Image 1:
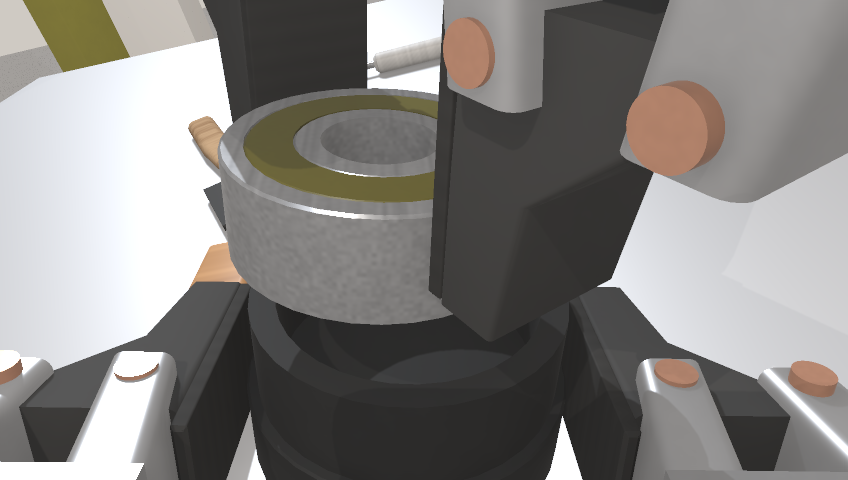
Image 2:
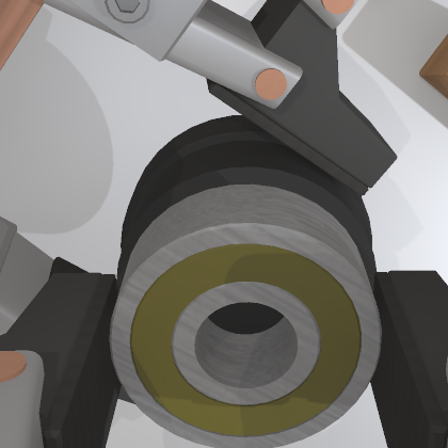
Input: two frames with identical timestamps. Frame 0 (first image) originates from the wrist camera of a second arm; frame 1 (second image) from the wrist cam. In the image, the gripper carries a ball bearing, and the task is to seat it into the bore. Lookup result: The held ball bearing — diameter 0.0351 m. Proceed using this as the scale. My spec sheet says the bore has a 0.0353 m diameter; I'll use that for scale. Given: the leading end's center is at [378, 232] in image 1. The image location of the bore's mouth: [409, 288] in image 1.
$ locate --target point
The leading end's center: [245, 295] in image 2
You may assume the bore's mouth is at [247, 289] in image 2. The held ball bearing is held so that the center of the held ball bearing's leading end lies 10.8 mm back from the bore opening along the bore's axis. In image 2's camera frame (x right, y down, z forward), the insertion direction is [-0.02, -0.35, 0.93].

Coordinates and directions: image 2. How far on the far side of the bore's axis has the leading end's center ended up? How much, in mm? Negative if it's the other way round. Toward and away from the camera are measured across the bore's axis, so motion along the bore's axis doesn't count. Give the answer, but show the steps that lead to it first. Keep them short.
Image 2: leading end at [245, 295], bore at [247, 289]
Image 1: leading end at [378, 232], bore at [409, 288]
Let g be the gap along the axis, d the offset away from image 2's camera, and s the offset to the right in image 2
s ≈ -0.3 mm
In image 2 it looks 0.9 mm out along the axis: 0.5 g + 0.87 d = 0.9
In image 1 it looks 6.6 mm out along the axis: 0.8 g + 0.37 d + 0.47 s = 6.6
Solving: g = 10.8 mm, d = -5.2 mm
So: -5.2

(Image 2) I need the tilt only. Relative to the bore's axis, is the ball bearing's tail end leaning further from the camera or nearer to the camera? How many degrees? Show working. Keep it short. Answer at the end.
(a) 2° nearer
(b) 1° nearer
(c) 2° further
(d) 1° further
Leading end at [245, 295]
10 mm back along its center line: [246, 336]
If it were straight, that would be at [245, 334]
The difference has a component of 1.8 px further from the camera
At about 6.51 px/mm, that's 1.8 / 6.51 = 0.3 mm
Its tail end leans asin(0.3 / 10) = 2° that way, so its leading end points nearer to the camera
So: c
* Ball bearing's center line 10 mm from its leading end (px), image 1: [380, 156]
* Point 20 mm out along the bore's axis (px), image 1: [413, 152]
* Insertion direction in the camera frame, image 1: [-0.03, 0.85, 0.52]
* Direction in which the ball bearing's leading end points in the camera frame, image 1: [-0.05, 0.86, 0.51]
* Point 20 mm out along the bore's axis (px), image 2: [248, 364]
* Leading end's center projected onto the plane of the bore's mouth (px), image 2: [245, 260]
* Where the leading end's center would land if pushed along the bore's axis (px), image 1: [378, 303]

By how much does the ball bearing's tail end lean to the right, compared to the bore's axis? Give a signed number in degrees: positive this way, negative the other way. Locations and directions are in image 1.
+1

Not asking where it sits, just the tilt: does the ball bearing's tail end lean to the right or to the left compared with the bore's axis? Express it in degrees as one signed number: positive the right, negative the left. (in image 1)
+1
